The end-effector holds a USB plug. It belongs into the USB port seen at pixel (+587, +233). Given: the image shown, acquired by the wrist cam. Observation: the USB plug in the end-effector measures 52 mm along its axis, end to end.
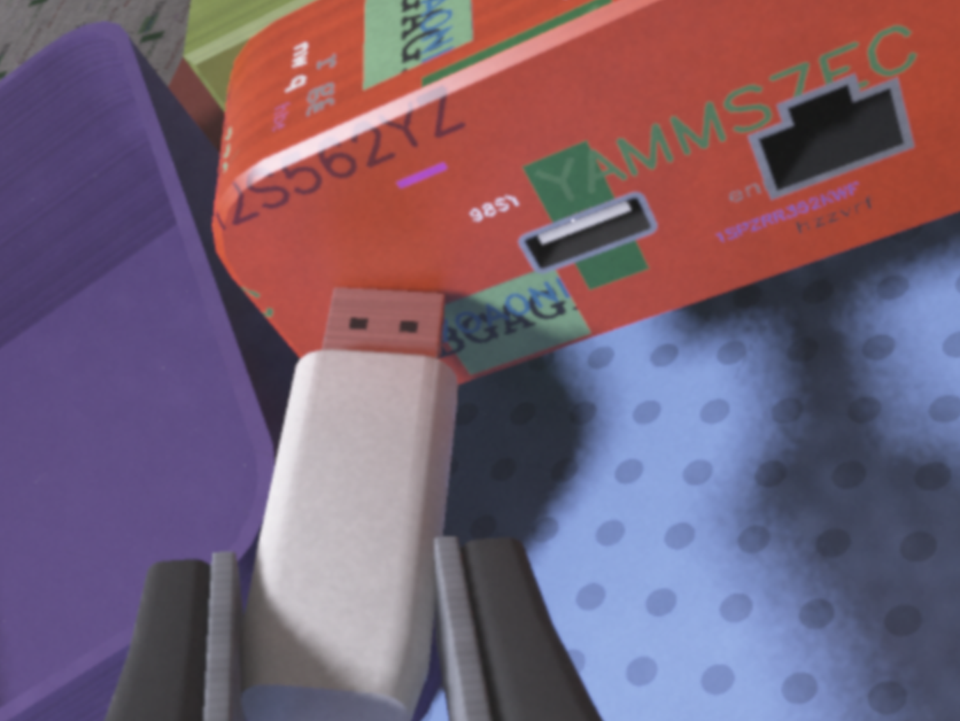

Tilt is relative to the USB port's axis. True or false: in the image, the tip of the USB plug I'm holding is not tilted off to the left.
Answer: True
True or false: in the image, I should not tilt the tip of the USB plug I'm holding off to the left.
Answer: False
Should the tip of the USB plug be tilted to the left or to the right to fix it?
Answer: The tip should be tilted to the left.
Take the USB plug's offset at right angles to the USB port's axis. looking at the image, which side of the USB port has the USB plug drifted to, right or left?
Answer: left
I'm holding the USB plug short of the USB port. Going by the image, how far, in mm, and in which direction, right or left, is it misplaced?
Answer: 21.1 mm, left
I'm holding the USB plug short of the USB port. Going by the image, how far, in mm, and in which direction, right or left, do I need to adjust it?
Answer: 21.1 mm, right
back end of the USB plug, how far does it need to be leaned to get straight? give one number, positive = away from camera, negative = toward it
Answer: +5°
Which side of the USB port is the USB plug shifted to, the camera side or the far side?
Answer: The far side, 7.3 mm.
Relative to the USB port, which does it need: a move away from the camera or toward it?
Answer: toward
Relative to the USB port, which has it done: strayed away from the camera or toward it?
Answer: away
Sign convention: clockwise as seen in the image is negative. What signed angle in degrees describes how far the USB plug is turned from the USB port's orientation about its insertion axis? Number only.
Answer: -27
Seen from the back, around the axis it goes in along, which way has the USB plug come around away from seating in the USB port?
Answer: Clockwise
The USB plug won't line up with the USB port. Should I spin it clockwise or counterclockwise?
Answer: Spin it 27° counterclockwise.
